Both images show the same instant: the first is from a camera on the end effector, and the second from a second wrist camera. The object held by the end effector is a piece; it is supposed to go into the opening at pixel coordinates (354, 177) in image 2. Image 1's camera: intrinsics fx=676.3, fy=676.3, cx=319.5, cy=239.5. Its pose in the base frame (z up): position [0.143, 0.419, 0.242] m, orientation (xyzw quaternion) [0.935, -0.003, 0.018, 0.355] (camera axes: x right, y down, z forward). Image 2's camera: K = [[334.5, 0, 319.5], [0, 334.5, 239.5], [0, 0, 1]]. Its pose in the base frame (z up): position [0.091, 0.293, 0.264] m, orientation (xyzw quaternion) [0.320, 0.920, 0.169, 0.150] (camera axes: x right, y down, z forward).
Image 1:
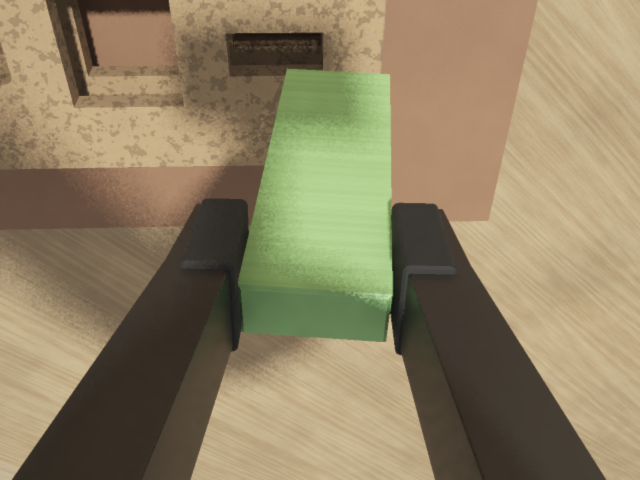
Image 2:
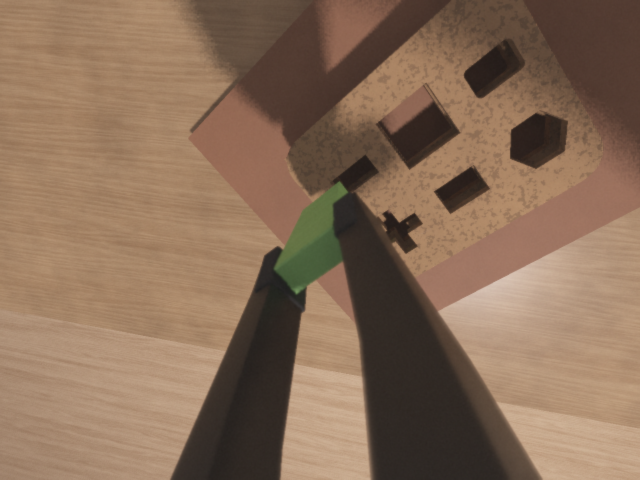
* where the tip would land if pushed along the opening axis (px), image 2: (332, 193)
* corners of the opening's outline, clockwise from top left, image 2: (329, 182), (365, 154), (379, 172), (343, 199)
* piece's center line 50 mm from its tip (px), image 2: (321, 230)
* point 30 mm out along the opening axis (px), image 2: (349, 190)
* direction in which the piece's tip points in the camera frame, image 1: [0.07, -0.66, 0.75]
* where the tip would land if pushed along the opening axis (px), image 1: (333, 55)
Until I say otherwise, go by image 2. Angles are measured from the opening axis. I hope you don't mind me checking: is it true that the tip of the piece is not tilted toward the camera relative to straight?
Yes
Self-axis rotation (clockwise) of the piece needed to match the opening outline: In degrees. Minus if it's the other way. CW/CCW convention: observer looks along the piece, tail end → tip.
-1
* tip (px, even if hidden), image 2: (327, 204)
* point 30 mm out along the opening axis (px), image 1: (274, 105)
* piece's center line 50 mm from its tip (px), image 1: (326, 200)
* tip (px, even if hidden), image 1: (337, 91)
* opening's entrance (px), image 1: (275, 54)
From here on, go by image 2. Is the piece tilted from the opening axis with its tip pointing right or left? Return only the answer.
left
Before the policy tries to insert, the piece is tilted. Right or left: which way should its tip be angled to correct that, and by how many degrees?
Right, 3 degrees
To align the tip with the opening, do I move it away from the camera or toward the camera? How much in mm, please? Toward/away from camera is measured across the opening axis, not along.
toward, 15.4 mm
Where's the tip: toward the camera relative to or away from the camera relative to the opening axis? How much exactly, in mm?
away, 15.4 mm
